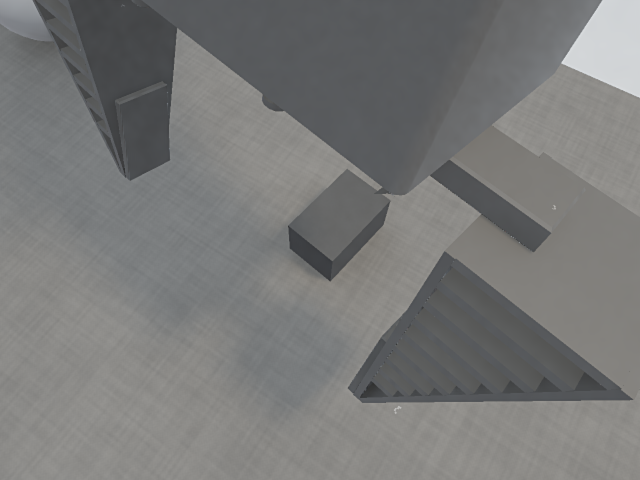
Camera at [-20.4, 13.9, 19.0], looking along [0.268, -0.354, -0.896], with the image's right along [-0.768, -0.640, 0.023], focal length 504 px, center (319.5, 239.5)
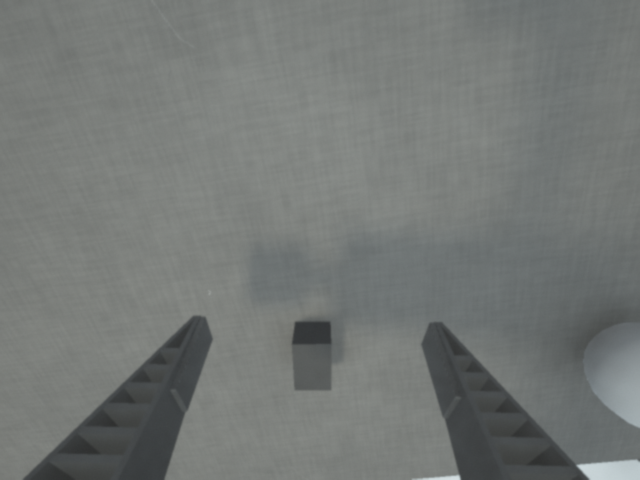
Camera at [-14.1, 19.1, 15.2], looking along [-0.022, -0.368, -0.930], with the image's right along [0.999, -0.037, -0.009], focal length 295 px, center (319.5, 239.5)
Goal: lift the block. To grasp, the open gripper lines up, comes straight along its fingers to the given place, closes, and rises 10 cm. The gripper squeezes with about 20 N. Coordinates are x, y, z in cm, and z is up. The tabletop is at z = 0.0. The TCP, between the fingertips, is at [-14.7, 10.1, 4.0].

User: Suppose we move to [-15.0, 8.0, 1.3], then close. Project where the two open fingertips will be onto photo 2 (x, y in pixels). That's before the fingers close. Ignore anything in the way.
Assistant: [227, 326] and [399, 331]

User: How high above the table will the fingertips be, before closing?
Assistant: 1.3 cm

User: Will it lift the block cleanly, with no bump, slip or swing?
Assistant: Yes.

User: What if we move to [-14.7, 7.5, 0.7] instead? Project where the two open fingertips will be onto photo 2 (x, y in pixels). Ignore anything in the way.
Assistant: [237, 327] and [402, 331]

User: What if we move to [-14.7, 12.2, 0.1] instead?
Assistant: [228, 253] and [405, 257]

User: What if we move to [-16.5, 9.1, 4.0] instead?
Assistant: [176, 345] and [384, 350]
